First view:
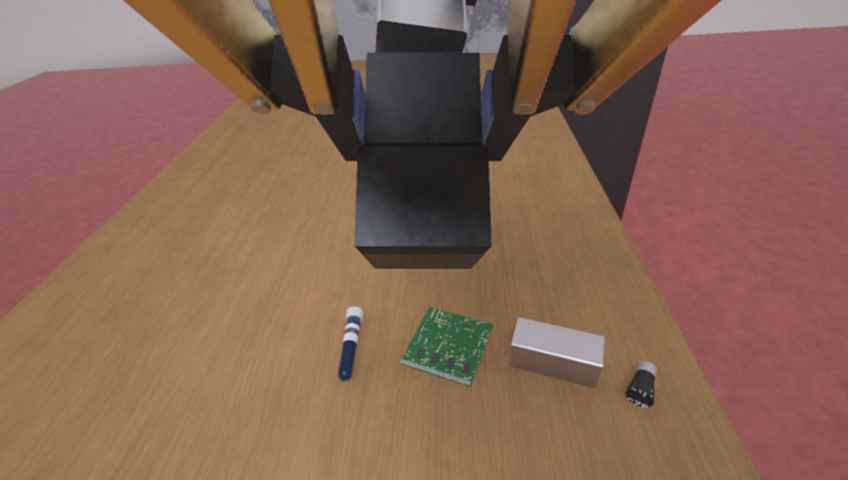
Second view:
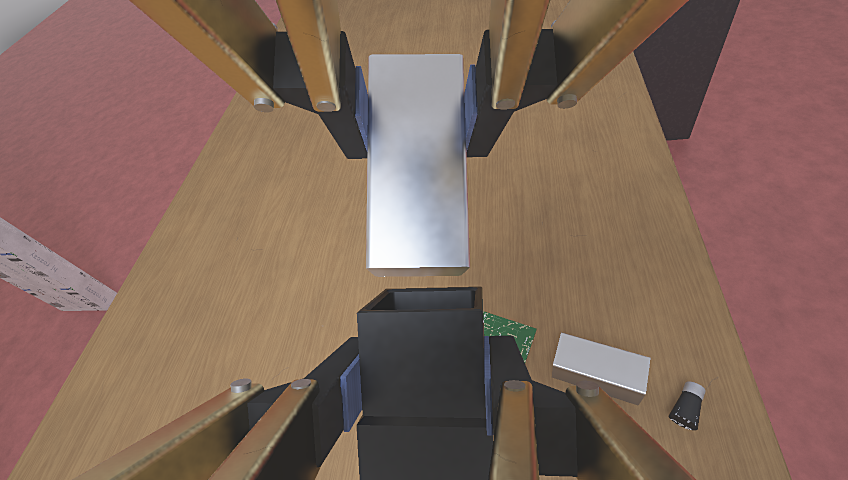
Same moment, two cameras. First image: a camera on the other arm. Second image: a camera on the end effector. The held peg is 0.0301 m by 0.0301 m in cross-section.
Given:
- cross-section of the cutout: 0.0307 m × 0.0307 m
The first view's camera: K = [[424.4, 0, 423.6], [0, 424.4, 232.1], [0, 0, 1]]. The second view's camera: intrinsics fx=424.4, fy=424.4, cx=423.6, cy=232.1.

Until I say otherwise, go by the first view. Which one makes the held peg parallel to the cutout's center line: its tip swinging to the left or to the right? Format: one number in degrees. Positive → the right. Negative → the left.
0
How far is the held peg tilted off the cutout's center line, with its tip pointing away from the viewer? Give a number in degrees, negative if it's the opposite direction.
-14
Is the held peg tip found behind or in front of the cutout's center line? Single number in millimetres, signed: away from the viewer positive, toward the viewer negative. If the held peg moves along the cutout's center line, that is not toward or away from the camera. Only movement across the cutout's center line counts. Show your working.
The first view: tip at [417, 62], cutout at [423, 82]
The second view: tip at [418, 272], cutout at [426, 297]
Let g be the gap along the axis, d the offset away from the first view's camera, and s the offset to the right in the first view
s ≈ -2.2 mm
In the first view it looks 7.0 mm out along the axis: 0.85 g - 0.52 d = 7.0
In the second view it looks 8.1 mm out along the axis: 0.98 g + 0.2 d - 0.03 s = 8.1
Solving: g = 8.2 mm, d = 0.0 mm
Answer: 0.0
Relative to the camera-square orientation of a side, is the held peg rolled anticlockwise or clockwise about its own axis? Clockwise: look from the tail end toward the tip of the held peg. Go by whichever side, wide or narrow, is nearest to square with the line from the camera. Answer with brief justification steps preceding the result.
Across its tip, its midline runs from [374, 56] to [458, 67]
Square to the camera, that would run from [374, 61] to [459, 62]
So it's rolled about 7° anticlockwise
Answer: anticlockwise
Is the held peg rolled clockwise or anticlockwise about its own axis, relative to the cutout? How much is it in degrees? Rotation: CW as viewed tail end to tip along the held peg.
9° anticlockwise
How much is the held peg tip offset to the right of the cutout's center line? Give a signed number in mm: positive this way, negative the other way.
-2.2
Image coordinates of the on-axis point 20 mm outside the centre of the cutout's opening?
[423, 33]
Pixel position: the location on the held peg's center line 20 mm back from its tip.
[417, 23]
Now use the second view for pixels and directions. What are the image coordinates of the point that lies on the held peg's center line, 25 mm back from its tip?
[417, 196]
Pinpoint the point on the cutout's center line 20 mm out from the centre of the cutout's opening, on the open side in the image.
[423, 235]
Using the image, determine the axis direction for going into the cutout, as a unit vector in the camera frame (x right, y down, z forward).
[0.05, 1.00, 0.05]
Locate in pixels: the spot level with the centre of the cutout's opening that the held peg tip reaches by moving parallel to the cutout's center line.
[419, 297]
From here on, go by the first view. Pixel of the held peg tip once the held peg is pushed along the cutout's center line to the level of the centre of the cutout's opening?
[417, 82]
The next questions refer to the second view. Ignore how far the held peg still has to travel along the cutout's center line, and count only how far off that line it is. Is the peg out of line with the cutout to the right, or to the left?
left
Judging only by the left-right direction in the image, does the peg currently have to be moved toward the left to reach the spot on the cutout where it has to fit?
No
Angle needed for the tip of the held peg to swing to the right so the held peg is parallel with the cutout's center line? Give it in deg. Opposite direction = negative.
2
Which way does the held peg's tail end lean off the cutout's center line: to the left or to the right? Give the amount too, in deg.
2° right
